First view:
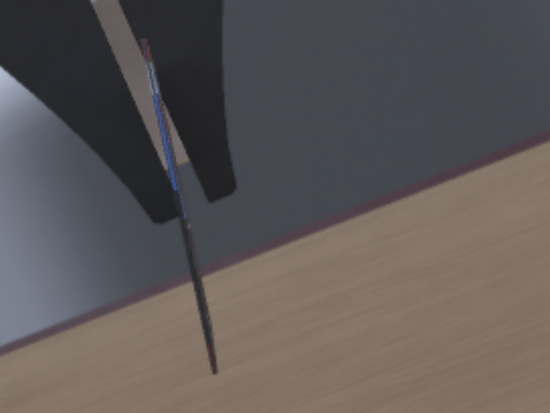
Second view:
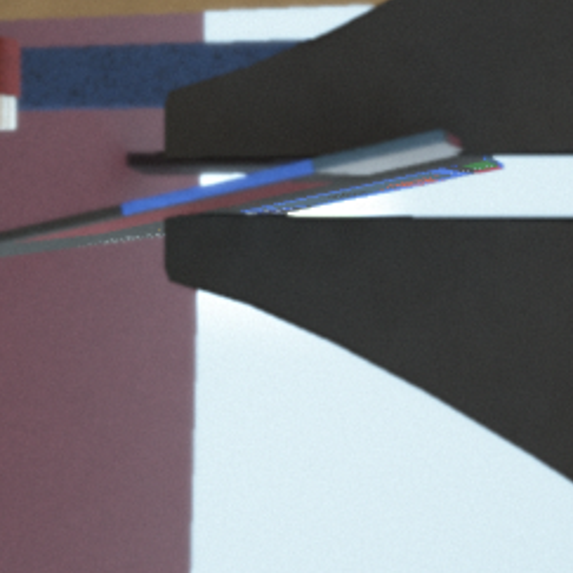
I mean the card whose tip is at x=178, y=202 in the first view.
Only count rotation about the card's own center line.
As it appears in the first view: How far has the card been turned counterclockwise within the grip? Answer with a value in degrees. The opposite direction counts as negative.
-11.9
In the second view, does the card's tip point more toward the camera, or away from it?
Away
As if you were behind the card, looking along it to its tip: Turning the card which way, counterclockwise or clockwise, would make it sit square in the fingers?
Clockwise
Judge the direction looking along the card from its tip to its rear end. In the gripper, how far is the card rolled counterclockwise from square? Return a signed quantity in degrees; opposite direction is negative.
-11.9
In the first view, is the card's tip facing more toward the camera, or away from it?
Toward
